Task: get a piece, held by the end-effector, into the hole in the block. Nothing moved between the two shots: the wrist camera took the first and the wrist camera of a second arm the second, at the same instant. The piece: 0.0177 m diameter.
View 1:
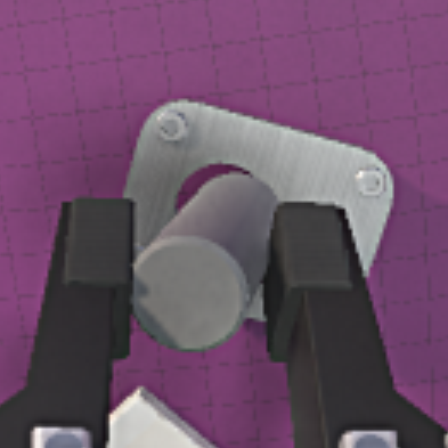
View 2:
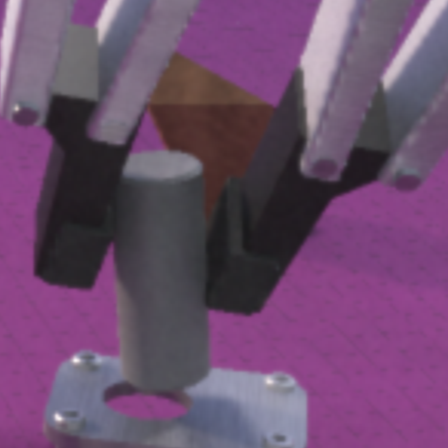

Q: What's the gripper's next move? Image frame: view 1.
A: Swing the piece's back end 8.1° right, pivoting on its tip. Move the piece 3 mm left. Then guide it straight in.
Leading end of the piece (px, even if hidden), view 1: (237, 218)
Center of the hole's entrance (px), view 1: (221, 208)
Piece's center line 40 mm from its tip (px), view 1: (190, 290)
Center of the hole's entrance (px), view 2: (147, 399)
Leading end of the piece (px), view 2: (166, 373)
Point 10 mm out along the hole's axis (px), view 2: (151, 353)
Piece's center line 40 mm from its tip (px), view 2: (155, 180)
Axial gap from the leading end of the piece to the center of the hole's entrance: 6 mm
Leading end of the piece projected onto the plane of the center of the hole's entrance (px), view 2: (163, 399)
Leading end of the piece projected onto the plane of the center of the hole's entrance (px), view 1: (238, 210)
